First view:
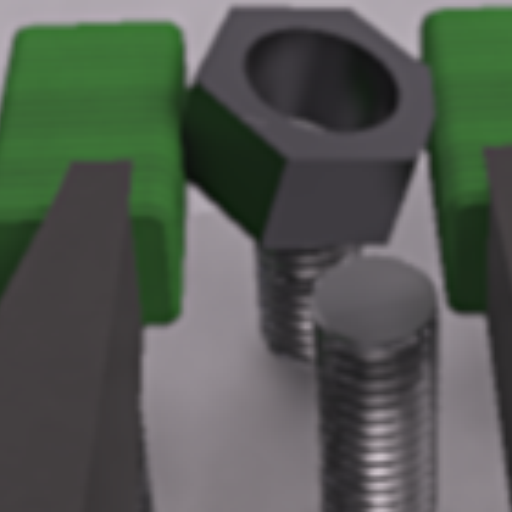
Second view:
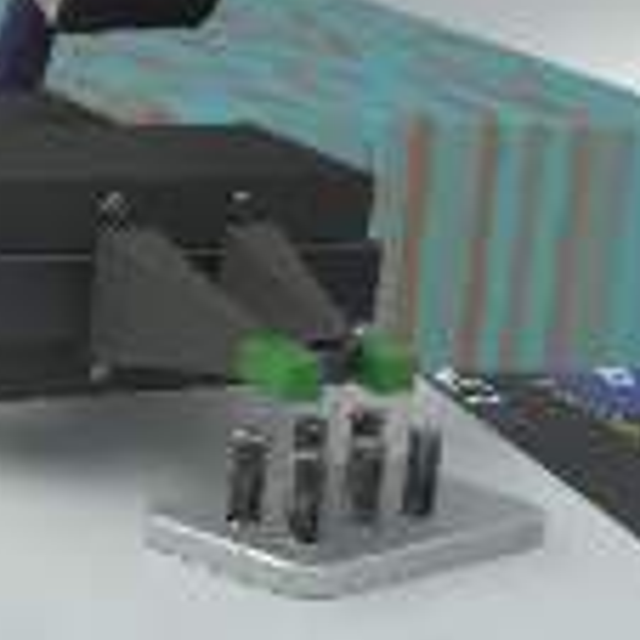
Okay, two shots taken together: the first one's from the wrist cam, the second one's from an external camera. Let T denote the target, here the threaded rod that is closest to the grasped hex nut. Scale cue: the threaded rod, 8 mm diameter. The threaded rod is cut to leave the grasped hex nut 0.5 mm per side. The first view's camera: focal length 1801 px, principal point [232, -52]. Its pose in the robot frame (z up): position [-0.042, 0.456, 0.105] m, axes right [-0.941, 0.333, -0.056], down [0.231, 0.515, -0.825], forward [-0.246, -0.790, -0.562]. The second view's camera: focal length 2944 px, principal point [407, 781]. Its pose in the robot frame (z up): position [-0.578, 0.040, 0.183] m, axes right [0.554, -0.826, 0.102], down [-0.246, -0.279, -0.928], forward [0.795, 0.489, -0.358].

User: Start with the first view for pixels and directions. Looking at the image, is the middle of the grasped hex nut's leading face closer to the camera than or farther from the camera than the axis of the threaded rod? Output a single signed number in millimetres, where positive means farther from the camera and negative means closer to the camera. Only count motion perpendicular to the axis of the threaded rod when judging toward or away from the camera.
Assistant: 0.2
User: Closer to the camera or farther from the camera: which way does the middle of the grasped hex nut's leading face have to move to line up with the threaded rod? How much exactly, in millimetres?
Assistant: 0.2 mm closer
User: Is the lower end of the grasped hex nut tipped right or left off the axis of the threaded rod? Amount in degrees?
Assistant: 16° left
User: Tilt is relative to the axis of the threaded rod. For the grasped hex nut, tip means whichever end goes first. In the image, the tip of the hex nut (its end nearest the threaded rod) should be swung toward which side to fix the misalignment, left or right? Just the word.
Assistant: right
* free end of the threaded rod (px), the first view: [374, 297]
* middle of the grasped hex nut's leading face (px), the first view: [293, 170]
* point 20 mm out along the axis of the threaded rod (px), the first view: [370, 30]
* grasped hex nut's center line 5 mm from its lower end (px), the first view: [314, 103]
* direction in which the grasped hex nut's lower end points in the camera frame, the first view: [-0.21, 0.80, 0.55]
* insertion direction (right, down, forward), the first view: [0.06, 0.83, 0.56]
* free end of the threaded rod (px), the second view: [311, 420]
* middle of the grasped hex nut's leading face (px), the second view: [333, 373]
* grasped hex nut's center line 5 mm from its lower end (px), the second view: [330, 351]
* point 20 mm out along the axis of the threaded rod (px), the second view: [319, 328]
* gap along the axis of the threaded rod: 10.1 mm
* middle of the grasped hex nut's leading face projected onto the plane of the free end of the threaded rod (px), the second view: [329, 419]
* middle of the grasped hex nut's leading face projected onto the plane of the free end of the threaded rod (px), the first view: [299, 296]
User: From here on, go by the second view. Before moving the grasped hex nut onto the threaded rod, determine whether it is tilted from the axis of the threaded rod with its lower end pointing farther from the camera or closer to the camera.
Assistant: farther
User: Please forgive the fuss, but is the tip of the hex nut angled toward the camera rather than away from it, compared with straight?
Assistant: No
